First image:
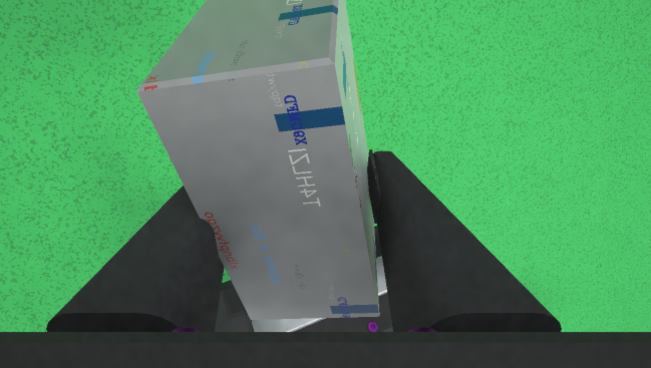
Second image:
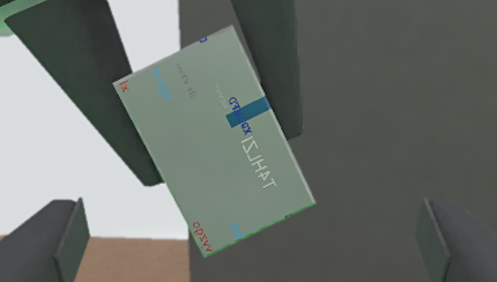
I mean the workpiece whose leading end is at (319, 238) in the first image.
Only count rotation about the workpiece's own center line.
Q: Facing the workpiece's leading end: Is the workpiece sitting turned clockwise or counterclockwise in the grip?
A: counterclockwise
